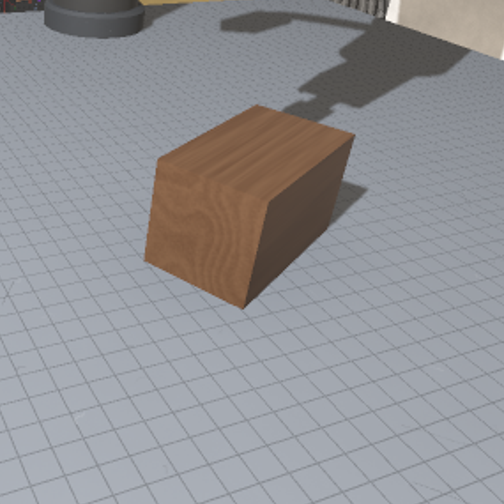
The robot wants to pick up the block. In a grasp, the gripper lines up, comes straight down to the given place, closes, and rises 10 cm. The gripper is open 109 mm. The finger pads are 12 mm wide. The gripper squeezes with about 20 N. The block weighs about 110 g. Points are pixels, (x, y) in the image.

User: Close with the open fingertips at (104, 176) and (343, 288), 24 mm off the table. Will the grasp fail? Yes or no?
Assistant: No
